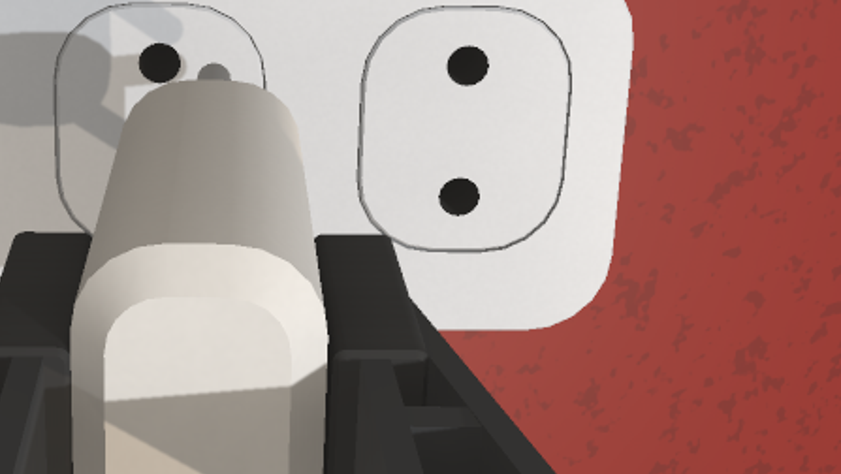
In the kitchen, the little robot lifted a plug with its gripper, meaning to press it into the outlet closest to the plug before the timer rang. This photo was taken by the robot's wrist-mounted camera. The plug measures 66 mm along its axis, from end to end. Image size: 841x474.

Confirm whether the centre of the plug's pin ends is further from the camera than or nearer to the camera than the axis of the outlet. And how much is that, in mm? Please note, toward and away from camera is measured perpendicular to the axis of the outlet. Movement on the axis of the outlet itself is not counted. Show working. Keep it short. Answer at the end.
Tip at [213, 147], outlet at [159, 129]
Gap along the axis ≈ 7.2 mm
Pushed straight in, it lands at [213, 128]
Its miss has a component of 3.6 px nearer to the camera
Scale that way ≈ 6.91 px/mm
Offset = 3.6 / 6.91 = 0.5 mm
=> nearer, 0.5 mm

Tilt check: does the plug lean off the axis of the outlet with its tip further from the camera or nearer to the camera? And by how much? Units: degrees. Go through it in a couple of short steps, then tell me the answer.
If it were straight, the plug would be seen about 21° from end-on
It's seen about 21° from end-on
Its rear end leans 21 - 21 = 0°
=> 0°

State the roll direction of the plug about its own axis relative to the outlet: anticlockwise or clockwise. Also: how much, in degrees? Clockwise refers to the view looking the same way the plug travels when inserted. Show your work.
Across its tip, its midline runs from [197, 147] to [229, 147]
Matched to the outlet, that would run from [197, 147] to [229, 147]
So it's rolled about 0°
=> 0°

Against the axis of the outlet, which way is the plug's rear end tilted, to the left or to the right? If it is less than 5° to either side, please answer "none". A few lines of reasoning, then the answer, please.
Tip at [213, 147]
50 mm back along its center line: [202, 343]
If it were straight, that would be at [215, 343]
The difference has a component of 13.0 px to the left
At about 11.06 px/mm, that's 13.0 / 11.06 = 1.2 mm
Its rear end leans asin(1.2 / 50) = 1° that way, so its tip points to the right
=> none
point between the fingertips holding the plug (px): [202, 308]
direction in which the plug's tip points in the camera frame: [0.02, -0.24, 0.97]
